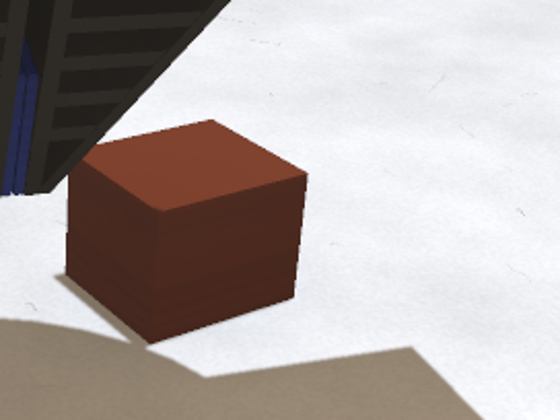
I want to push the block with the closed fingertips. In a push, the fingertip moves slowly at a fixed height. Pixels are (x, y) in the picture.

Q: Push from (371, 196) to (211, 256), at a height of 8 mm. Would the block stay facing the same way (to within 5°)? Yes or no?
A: No
